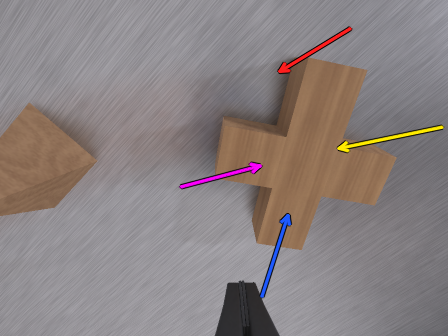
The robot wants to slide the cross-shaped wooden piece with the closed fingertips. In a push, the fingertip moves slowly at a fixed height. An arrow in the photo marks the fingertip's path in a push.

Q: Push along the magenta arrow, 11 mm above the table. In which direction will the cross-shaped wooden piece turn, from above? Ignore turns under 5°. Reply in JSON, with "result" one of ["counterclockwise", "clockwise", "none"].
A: {"result": "clockwise"}
